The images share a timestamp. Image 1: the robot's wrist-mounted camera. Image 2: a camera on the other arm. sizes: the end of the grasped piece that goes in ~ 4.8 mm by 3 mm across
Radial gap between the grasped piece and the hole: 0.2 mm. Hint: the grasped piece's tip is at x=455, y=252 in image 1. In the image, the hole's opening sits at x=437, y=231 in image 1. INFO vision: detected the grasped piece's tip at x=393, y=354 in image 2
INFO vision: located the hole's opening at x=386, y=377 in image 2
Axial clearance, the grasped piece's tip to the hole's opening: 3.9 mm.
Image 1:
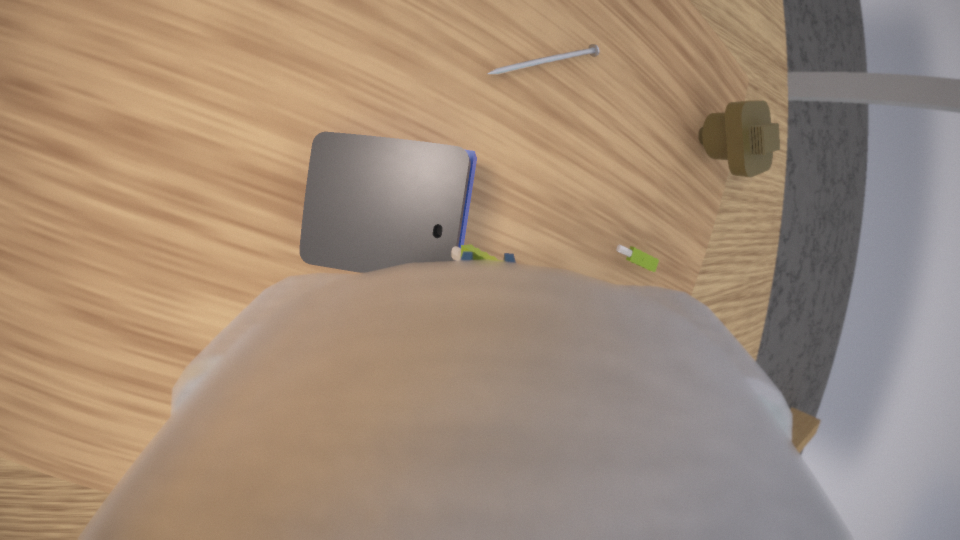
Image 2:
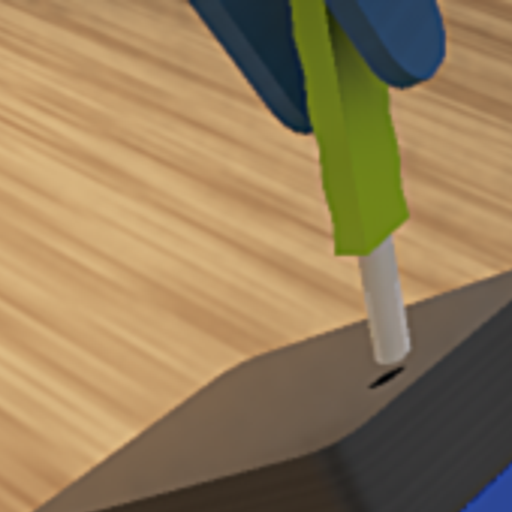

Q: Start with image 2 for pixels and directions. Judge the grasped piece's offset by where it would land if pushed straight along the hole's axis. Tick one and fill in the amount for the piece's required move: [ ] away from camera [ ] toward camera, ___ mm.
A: Away from camera, 10.1 mm
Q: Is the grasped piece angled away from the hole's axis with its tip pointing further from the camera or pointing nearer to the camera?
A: Further
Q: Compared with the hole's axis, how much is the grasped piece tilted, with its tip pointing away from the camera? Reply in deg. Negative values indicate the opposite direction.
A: +14
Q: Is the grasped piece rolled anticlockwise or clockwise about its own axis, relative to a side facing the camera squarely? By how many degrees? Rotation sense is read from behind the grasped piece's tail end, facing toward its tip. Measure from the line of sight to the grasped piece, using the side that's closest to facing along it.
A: Unclear from this view: somewhere between 46 deg clockwise and 14 deg clockwise. I'd look again from closer, or from another side.
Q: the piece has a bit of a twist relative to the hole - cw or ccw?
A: ccw
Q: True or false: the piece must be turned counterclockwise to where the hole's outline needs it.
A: False
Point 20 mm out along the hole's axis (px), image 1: x=430, y=235
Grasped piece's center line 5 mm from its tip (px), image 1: x=459, y=255
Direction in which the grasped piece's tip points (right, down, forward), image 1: [-0.32, -0.21, 0.92]
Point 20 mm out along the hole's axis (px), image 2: x=307, y=212
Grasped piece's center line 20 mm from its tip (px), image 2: x=361, y=169
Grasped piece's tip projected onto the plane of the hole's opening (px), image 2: x=408, y=387
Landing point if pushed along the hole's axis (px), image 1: x=456, y=251
